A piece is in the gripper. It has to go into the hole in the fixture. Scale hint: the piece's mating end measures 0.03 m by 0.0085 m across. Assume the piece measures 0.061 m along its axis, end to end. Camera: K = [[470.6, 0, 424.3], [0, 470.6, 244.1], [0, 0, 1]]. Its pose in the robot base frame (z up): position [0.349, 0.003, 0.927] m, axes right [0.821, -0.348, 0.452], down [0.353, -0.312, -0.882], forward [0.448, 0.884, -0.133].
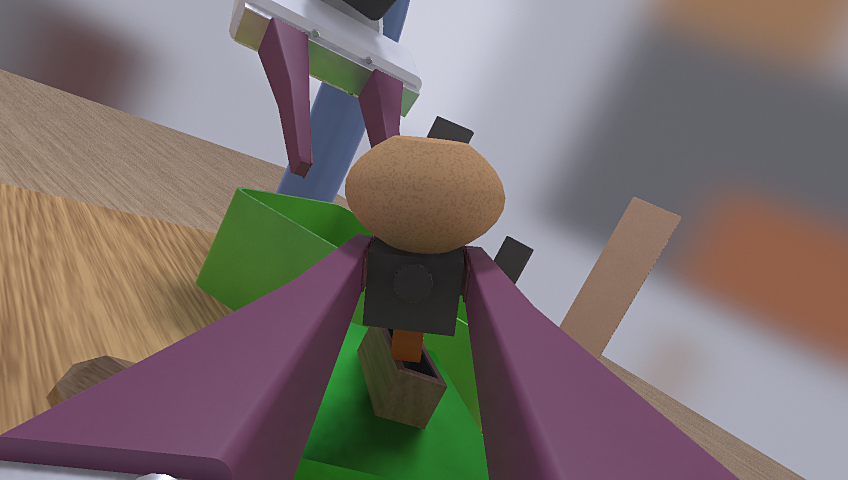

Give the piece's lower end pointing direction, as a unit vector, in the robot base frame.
[0.37, -0.03, -0.93]
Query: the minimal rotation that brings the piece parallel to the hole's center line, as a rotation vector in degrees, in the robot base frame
[2, 22, 0]
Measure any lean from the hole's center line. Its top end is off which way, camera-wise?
Toward the camera.
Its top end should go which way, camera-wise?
Away from the camera.
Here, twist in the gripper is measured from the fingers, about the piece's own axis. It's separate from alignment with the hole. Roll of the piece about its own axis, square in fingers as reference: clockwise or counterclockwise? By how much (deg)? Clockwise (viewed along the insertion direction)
2° clockwise
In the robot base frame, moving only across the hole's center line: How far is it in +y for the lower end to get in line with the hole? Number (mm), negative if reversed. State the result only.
2
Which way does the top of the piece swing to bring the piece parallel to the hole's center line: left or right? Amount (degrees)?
19° right
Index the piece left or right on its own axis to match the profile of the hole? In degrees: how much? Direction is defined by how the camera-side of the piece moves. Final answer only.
19° right
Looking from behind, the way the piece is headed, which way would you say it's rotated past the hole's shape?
Clockwise.
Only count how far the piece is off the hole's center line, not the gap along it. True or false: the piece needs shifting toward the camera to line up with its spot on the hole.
False
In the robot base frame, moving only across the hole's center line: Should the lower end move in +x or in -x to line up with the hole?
+x
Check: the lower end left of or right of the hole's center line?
left
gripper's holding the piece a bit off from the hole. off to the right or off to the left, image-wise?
to the left
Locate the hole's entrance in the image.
x=408, y=346
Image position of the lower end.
x=409, y=338
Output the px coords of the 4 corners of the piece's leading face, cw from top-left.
x=401, y=318, x=424, y=321, x=419, y=362, x=391, y=359
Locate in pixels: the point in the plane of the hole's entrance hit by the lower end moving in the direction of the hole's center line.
x=404, y=347
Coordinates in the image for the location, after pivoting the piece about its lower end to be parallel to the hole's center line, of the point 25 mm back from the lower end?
x=446, y=268
